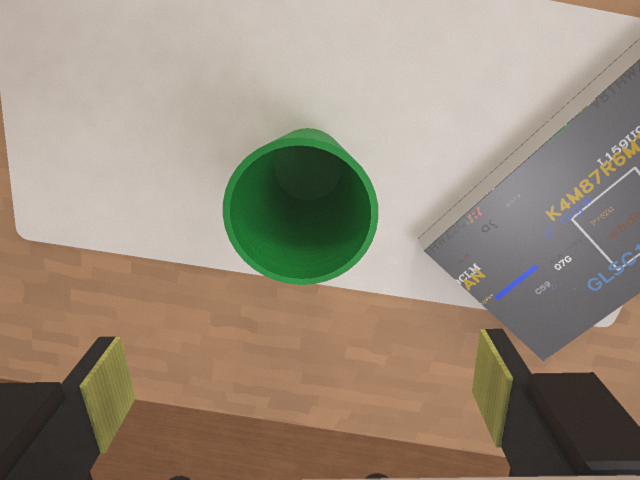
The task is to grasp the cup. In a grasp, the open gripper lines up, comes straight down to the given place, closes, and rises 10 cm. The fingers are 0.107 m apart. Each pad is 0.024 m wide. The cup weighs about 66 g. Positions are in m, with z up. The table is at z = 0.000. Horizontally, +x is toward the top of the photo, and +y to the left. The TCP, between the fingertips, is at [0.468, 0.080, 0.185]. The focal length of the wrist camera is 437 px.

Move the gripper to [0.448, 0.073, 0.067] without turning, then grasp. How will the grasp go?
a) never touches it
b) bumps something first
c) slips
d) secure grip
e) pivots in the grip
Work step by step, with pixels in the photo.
Open fingertips: [231, 260] and [417, 256]
Their height above the table: 0.067 m
Way in: clear.
The fingers overlap it by 0.031 m from their tips.
They meet a corner or a slope.
That's too steep for friction to hold.
Answer: c

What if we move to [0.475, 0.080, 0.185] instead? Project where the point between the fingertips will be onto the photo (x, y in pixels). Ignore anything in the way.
[300, 346]

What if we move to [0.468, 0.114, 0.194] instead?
[181, 383]
